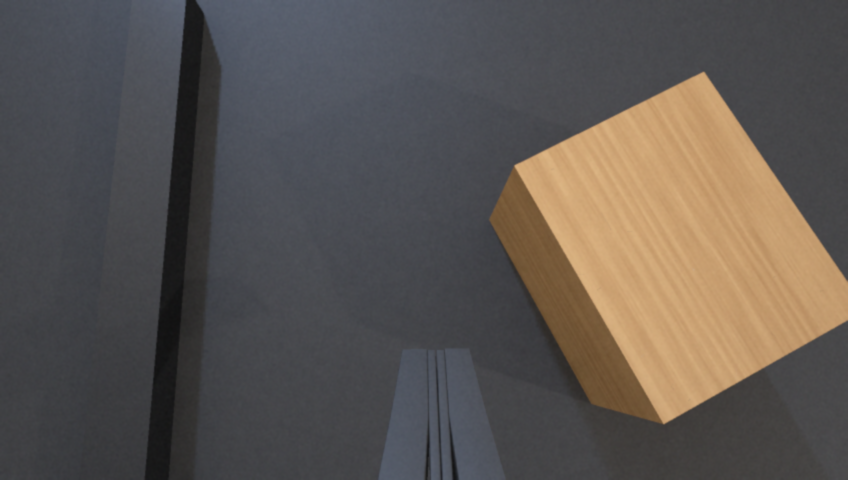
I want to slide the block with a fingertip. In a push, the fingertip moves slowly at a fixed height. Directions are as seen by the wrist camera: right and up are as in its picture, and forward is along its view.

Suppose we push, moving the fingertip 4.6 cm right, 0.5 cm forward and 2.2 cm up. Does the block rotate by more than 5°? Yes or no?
No

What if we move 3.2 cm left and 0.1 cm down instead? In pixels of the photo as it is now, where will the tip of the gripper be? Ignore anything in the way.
(303, 370)

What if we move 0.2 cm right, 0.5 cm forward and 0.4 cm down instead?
(443, 377)

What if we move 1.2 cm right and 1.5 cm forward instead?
(477, 352)

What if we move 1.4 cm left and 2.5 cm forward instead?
(385, 344)

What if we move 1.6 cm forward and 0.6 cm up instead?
(434, 328)

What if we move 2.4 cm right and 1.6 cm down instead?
(534, 430)
